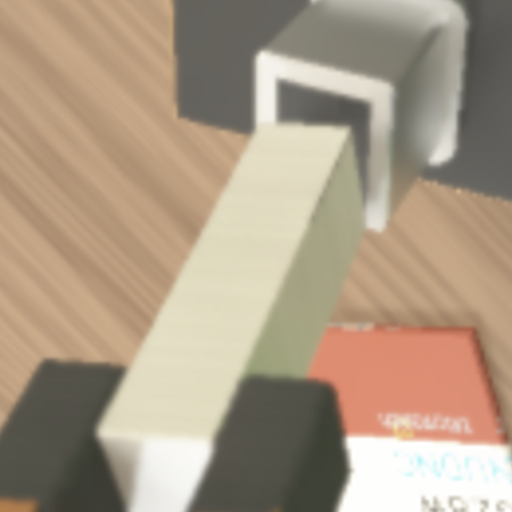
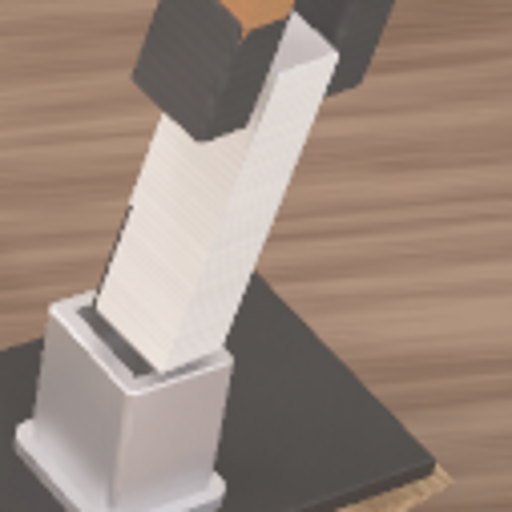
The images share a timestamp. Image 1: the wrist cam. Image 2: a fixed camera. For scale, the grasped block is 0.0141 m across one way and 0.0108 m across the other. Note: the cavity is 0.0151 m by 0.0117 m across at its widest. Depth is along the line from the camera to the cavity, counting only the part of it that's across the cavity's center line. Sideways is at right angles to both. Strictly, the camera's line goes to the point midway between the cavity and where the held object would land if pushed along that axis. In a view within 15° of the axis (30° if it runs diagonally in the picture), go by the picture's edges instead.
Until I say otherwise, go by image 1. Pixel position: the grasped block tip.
(315, 173)
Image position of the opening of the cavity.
(322, 145)
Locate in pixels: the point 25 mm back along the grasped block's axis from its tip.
(254, 307)
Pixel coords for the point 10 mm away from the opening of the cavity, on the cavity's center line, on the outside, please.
(291, 184)
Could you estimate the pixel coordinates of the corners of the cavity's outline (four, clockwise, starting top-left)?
(276, 77), (372, 101), (366, 210), (275, 188)
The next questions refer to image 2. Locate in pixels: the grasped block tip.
(156, 327)
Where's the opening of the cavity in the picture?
(141, 331)
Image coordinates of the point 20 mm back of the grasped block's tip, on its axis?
(199, 216)
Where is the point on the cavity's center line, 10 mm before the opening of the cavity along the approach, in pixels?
(151, 272)
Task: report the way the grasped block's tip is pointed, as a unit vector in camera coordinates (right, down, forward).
[-0.34, 0.70, 0.63]
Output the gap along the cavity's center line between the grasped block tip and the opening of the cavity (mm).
2.5
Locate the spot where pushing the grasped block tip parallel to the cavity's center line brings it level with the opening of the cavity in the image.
(153, 342)
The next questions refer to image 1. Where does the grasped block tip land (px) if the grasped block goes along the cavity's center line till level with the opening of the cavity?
(323, 164)
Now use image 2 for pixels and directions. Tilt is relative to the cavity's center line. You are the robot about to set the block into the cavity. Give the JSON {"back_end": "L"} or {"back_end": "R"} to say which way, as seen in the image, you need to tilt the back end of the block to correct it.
{"back_end": "L"}
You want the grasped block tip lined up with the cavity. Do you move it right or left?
Left
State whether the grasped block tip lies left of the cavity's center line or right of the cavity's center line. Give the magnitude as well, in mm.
1.7 mm right
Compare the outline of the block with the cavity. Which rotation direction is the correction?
Clockwise
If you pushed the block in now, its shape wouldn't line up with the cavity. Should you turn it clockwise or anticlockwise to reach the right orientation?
Turn it clockwise.
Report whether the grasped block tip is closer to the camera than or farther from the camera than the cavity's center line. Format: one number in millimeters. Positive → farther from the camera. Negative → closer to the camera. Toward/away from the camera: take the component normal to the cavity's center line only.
-1.8
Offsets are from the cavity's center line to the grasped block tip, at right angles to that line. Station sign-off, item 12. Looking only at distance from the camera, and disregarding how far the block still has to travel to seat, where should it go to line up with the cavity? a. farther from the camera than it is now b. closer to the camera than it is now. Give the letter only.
a
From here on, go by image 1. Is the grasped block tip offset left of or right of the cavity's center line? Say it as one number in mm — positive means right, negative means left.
+1.4
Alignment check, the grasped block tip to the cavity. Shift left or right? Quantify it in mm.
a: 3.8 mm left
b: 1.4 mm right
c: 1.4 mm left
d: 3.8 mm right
c
